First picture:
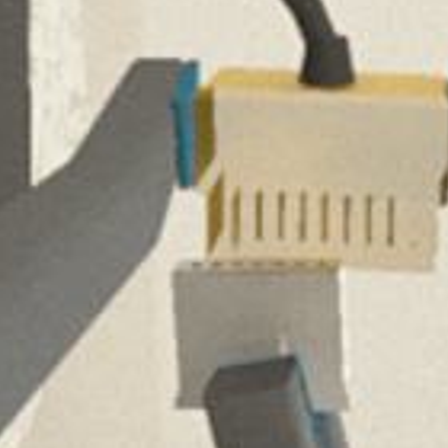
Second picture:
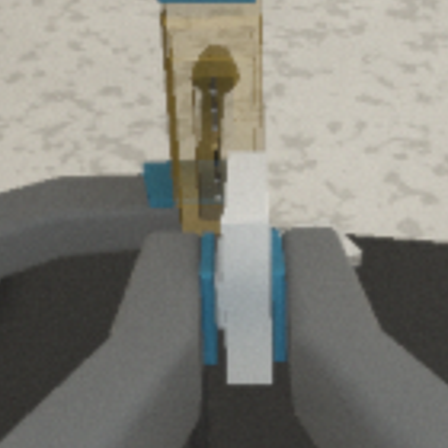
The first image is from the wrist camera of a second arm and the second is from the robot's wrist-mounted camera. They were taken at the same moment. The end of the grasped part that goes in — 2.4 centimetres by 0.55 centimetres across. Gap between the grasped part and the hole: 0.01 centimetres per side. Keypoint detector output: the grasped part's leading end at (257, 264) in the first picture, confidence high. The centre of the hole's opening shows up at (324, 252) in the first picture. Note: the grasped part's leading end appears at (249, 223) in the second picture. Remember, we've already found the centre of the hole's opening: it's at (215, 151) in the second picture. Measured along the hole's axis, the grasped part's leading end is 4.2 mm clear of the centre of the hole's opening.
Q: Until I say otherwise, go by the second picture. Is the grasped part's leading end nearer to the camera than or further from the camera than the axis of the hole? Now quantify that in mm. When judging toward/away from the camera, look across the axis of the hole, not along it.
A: 10 mm further
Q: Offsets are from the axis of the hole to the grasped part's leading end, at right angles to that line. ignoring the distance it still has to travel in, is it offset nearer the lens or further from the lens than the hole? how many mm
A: further from the lens, 10 mm
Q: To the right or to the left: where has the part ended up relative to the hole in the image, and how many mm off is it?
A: To the right, 5 mm
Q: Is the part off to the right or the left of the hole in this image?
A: The right
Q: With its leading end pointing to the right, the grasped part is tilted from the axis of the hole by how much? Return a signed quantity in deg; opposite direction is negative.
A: 2
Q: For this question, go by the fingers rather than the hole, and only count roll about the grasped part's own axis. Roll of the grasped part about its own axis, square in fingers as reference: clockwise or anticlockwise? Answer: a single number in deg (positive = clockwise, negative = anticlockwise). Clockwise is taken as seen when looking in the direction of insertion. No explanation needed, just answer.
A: 0
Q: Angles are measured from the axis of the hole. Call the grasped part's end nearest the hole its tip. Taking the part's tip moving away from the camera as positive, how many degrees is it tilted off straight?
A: 4°
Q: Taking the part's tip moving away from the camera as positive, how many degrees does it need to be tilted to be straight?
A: -4°
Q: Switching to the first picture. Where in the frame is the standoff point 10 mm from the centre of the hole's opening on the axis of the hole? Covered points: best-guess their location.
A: (323, 320)
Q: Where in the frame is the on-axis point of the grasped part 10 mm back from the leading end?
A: (261, 330)
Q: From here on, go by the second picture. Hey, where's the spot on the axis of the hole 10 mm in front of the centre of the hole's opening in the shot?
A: (215, 189)
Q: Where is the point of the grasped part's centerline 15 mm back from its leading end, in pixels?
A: (248, 282)
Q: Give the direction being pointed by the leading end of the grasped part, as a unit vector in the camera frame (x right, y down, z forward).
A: [0.00, -0.47, 0.88]
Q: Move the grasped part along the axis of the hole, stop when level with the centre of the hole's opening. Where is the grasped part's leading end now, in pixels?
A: (249, 207)
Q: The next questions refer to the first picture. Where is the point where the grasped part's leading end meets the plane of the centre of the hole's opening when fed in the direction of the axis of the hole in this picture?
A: (257, 236)
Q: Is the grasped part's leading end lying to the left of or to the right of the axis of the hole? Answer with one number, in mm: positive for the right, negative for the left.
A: -9
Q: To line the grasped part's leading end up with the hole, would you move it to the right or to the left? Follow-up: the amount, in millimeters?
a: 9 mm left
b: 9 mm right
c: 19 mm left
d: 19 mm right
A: b
